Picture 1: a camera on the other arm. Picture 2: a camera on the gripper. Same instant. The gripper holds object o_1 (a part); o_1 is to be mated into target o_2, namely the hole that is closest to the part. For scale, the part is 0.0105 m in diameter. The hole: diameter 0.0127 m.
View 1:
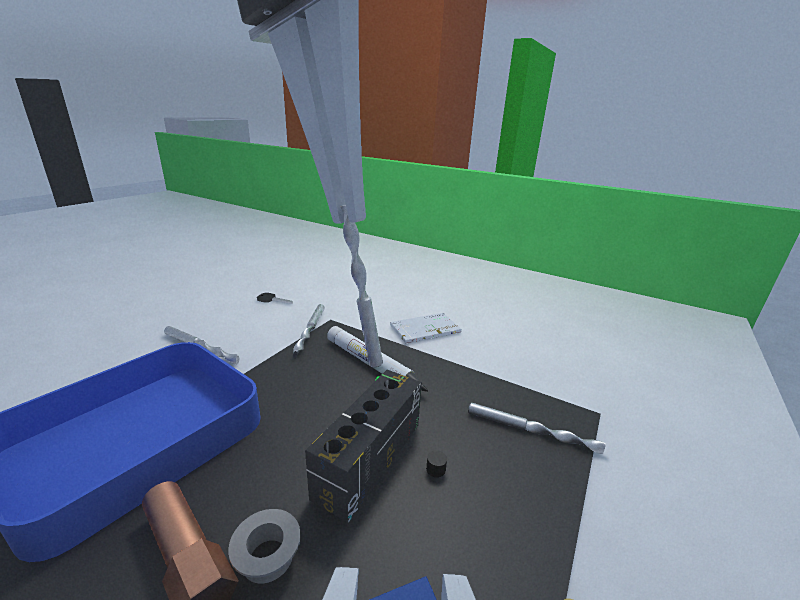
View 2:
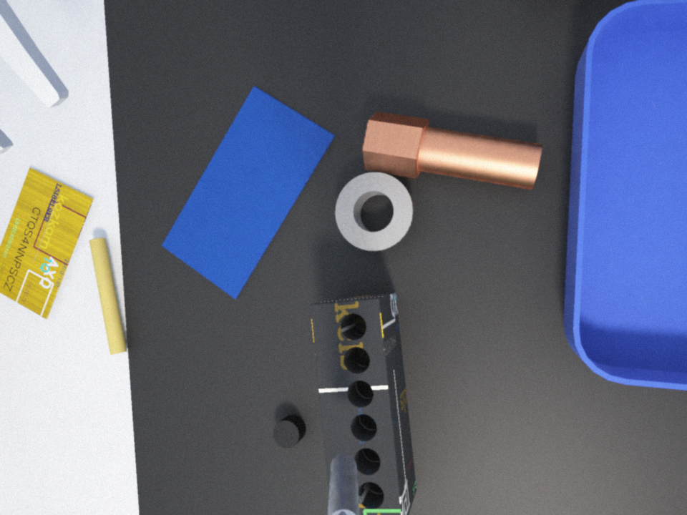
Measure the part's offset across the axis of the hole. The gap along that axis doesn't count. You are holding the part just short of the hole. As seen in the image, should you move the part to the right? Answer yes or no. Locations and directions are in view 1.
No
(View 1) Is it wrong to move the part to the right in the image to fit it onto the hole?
Yes
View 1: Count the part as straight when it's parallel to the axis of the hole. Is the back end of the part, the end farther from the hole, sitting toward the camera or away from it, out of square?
Away from it
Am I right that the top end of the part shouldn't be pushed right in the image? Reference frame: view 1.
No
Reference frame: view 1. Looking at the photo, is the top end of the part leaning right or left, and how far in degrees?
Left, 11°
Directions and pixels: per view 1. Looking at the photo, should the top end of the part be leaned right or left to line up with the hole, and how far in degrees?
Right, 11°
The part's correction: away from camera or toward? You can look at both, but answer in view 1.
Toward the camera.
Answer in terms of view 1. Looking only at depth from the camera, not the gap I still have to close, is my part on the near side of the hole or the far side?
It's on the far side.
